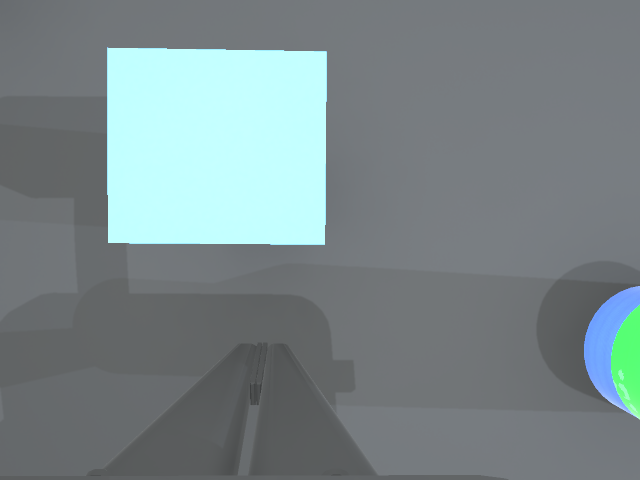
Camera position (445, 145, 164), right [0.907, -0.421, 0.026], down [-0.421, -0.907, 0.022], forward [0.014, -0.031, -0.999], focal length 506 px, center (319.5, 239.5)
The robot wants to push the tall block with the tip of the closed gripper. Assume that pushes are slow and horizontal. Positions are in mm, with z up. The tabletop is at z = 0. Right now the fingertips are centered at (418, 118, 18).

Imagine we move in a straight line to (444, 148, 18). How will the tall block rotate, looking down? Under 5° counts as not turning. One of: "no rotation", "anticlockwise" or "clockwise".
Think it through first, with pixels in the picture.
The push goes from (262, 352) to (298, 221).
In the picture, it goes mostly up.
The center of mass is at (253, 179). Projected to the push's height, it's at (263, 189).
The push's line passes right of the center of mass.
Pushing up, right of the center of mass, turns it counterclockwise.
Answer: anticlockwise
